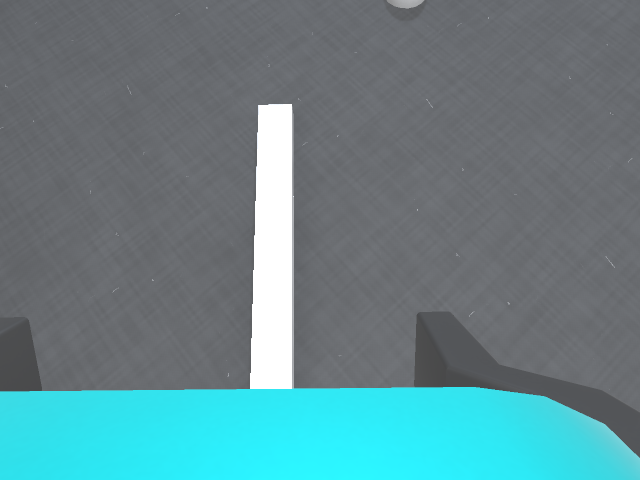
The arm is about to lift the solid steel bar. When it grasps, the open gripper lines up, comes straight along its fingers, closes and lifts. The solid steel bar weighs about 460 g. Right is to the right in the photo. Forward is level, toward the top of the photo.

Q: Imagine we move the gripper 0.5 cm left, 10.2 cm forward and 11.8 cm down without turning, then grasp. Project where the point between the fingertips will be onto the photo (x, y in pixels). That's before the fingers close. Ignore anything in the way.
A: (274, 192)

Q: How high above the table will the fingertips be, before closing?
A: 1.2 cm

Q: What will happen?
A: It's held firmly, and lifts cleanly.

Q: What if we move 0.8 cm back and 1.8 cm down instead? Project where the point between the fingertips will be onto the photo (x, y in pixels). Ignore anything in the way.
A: (236, 380)

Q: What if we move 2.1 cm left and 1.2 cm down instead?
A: (166, 354)

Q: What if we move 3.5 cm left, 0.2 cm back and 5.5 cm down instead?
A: (173, 362)

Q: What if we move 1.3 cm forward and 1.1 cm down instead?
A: (235, 310)

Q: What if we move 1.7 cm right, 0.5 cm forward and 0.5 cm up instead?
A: (283, 334)

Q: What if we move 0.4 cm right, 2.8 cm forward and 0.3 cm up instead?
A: (242, 253)

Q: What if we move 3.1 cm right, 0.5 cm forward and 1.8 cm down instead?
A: (332, 339)
